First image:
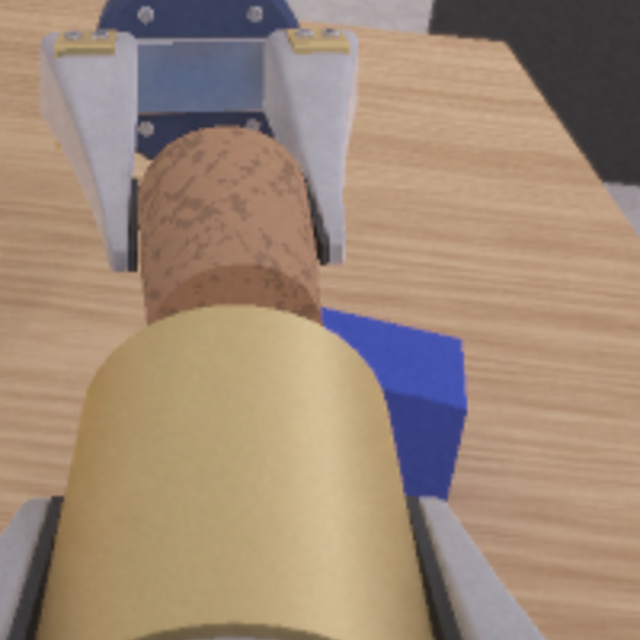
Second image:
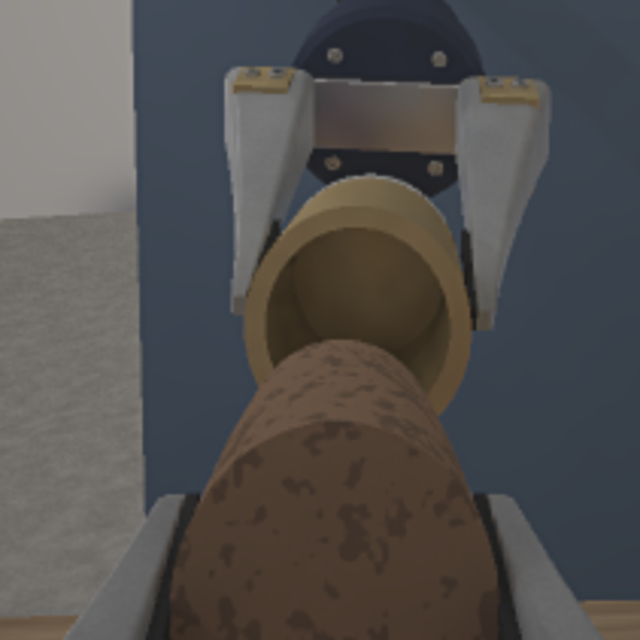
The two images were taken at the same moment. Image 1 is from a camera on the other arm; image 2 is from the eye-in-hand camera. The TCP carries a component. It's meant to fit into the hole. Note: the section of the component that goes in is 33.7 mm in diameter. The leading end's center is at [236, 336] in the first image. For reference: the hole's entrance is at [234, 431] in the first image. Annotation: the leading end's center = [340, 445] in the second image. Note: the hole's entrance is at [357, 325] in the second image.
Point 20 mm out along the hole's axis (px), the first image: [234, 323]
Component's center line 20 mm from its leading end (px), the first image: [228, 257]
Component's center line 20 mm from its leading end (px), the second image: [337, 514]
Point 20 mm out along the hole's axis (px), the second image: [348, 363]
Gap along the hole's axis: 27 mm
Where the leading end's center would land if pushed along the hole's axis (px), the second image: [353, 379]
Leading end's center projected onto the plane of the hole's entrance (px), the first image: [236, 481]
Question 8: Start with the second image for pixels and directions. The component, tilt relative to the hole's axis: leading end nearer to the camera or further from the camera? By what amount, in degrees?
Further, 1°
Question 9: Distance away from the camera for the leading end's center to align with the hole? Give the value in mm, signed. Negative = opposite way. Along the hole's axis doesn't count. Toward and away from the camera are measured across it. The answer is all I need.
-9
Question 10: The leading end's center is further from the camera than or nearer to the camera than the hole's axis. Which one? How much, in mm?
Further, 9 mm
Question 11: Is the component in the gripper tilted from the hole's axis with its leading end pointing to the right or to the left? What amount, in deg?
Left, 4°
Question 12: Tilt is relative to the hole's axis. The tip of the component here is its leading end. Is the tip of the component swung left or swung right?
It's swung left.
